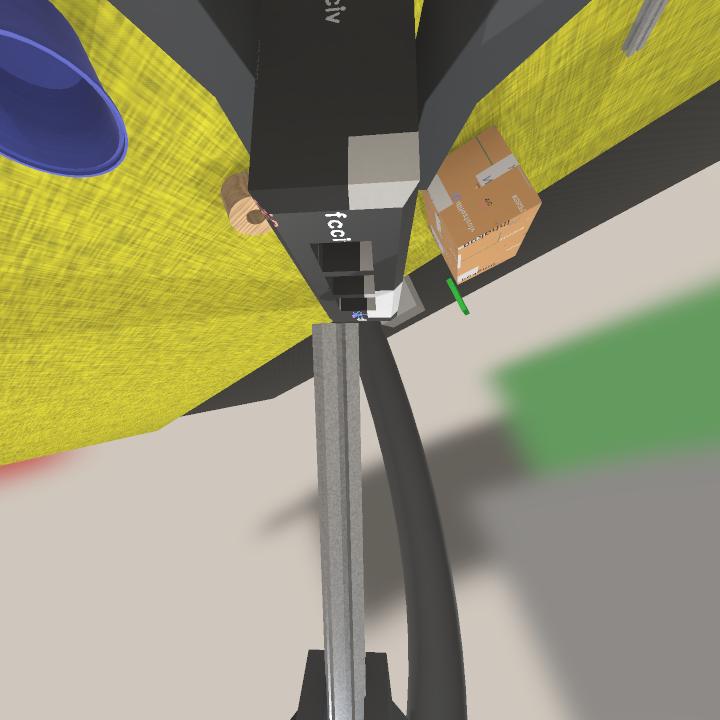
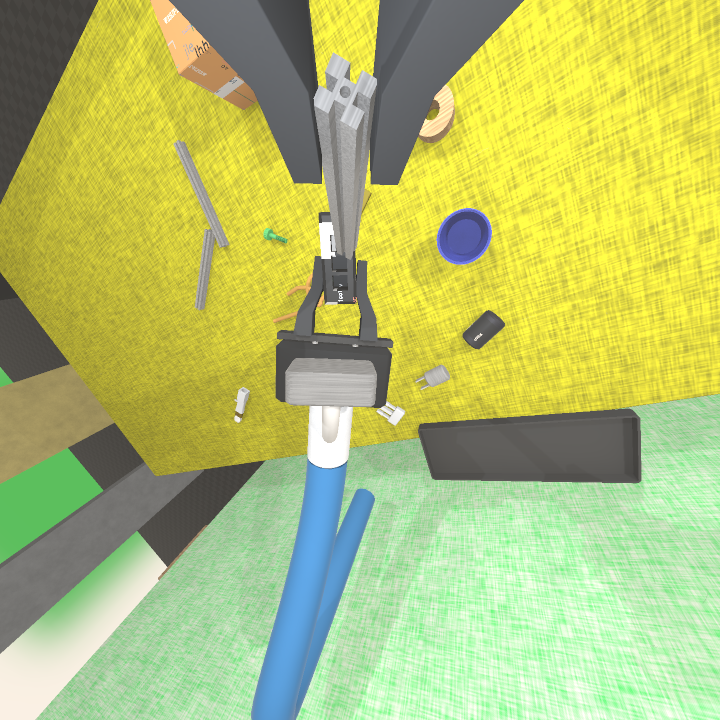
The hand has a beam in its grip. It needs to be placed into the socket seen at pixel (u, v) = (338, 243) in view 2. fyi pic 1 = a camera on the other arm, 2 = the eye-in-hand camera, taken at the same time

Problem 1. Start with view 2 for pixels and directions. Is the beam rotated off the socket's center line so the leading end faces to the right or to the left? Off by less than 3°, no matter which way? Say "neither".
neither

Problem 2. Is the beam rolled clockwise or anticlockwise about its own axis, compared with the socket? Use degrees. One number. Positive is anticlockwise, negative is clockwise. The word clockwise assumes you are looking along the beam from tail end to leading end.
-28

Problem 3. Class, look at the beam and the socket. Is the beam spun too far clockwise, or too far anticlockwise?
clockwise

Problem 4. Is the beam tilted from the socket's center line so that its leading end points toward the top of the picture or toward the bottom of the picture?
down

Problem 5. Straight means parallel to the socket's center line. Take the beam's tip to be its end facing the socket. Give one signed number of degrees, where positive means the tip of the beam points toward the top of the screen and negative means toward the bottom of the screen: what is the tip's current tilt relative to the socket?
-15

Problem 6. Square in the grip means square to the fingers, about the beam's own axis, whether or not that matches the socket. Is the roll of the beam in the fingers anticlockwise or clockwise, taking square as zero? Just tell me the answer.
clockwise

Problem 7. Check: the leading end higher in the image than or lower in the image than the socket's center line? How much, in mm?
lower, 3.7 mm
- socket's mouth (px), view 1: (356,304)
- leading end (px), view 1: (334,323)
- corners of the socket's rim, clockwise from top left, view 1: (334,298), (375,297), (376,310), (340,311)
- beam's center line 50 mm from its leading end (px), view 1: (339,495)
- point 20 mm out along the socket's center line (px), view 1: (356,374)
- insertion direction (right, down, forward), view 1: [0.00, -0.99, 0.14]
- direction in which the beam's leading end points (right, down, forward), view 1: [-0.02, -0.99, -0.11]
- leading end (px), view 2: (347,249)
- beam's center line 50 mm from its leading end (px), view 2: (346,225)
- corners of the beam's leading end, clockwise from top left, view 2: (343,238), (357,246), (350,260), (337,253)
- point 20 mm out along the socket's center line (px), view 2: (337,244)
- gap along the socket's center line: 6.5 mm
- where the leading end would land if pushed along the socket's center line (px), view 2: (347,249)
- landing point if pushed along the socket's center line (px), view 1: (334,300)

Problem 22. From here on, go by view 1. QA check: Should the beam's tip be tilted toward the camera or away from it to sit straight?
The tip should be tilted 15° away from the camera.

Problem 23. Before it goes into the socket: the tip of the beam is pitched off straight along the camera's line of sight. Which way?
Toward the lens
